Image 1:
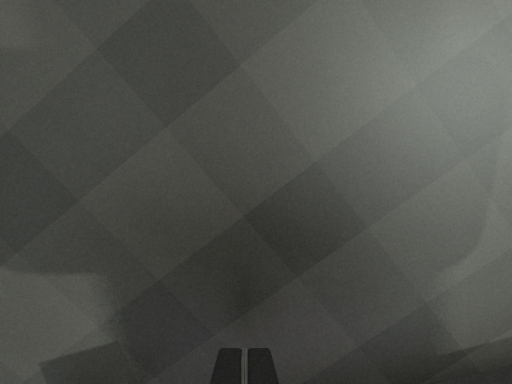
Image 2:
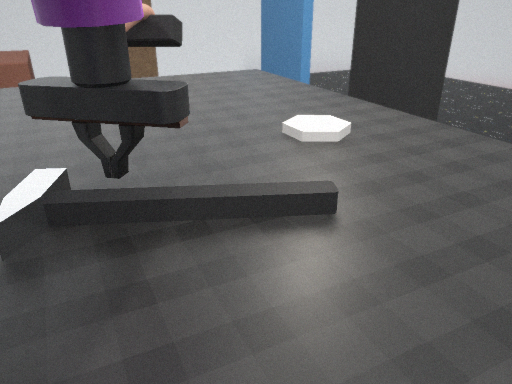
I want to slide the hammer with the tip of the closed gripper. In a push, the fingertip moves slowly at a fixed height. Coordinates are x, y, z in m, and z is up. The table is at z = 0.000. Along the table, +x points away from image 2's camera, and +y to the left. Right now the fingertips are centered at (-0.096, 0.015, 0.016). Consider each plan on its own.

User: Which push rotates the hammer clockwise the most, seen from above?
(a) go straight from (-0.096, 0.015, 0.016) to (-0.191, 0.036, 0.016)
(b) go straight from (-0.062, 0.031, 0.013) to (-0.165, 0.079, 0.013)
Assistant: (a)

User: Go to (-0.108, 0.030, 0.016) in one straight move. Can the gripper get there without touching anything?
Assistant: Yes

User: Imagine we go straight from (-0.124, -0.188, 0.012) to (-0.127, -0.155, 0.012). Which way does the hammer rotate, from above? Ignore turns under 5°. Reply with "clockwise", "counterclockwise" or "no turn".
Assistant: no turn

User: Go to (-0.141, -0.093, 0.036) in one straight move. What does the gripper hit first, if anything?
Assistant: Nothing

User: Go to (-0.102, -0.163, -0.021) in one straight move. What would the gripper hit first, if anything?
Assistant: The table

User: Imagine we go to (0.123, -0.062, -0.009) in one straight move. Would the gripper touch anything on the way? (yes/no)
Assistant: yes

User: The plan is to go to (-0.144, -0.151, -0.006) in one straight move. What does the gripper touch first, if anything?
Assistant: The hammer
